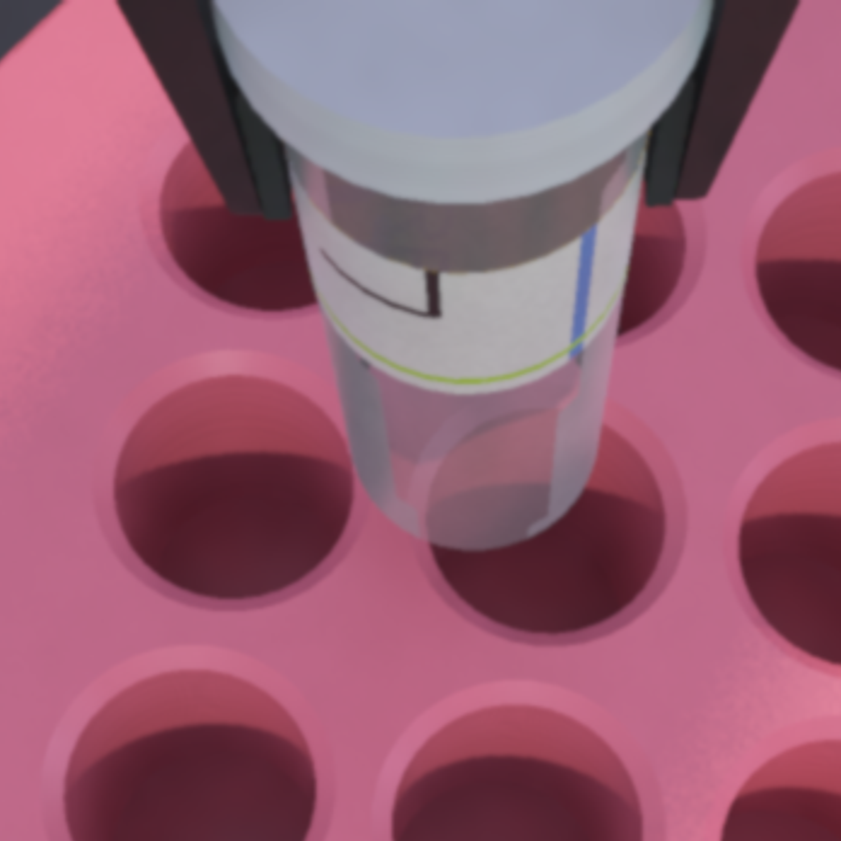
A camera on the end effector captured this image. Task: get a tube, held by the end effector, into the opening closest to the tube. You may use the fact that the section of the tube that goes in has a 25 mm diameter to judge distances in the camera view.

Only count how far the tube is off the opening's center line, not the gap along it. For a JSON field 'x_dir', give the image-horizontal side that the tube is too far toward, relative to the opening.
left
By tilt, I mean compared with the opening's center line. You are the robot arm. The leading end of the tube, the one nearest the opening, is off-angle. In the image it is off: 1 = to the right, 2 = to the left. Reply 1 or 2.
1
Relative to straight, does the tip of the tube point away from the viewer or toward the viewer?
away
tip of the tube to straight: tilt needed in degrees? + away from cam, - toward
-3°
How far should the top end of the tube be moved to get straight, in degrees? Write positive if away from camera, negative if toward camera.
+3°
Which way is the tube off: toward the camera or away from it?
Away from the camera, 2.9 mm.
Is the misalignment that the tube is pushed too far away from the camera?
Yes
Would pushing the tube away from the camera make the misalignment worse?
Yes
